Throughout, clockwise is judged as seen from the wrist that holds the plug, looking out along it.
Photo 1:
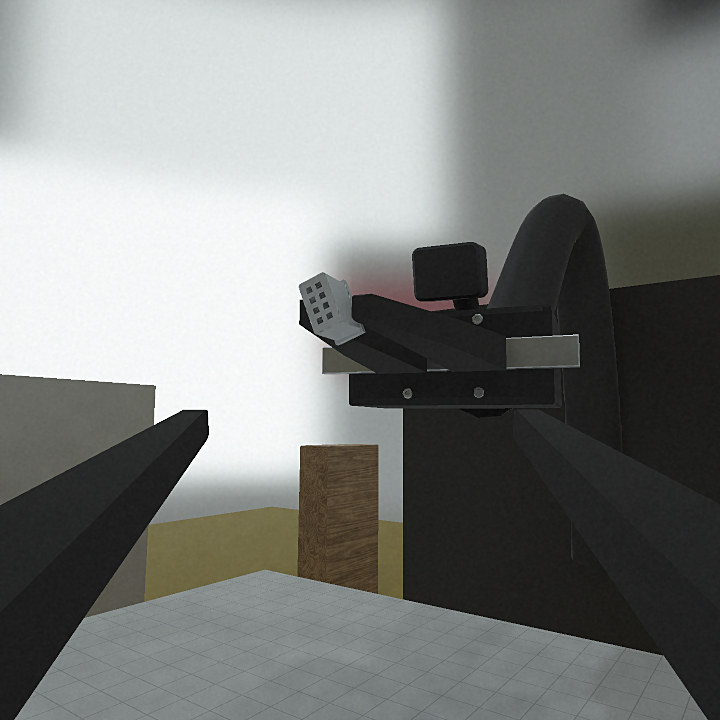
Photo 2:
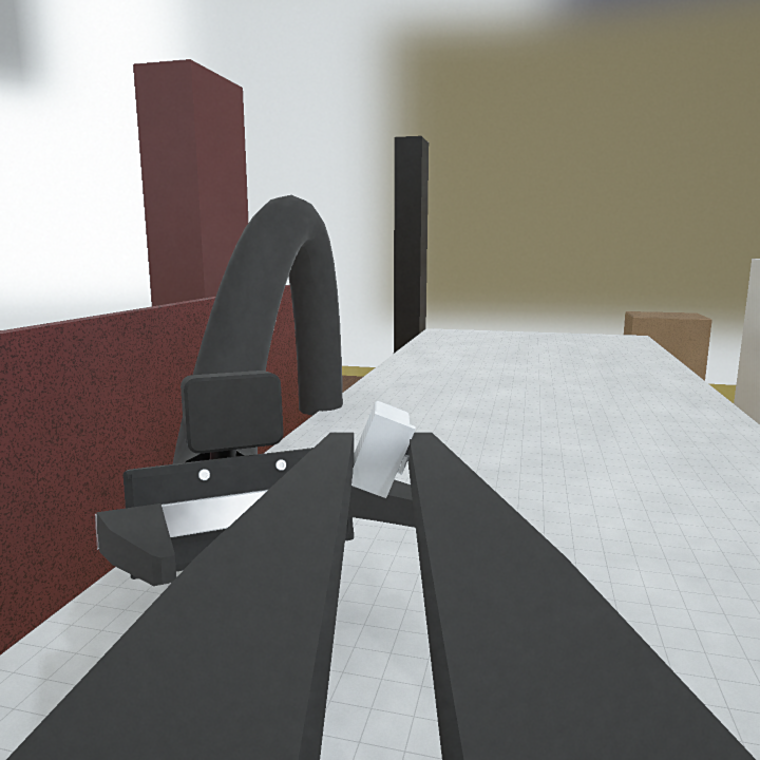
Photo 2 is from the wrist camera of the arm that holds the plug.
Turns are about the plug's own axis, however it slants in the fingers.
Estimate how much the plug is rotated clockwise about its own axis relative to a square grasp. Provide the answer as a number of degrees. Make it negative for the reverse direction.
21.7
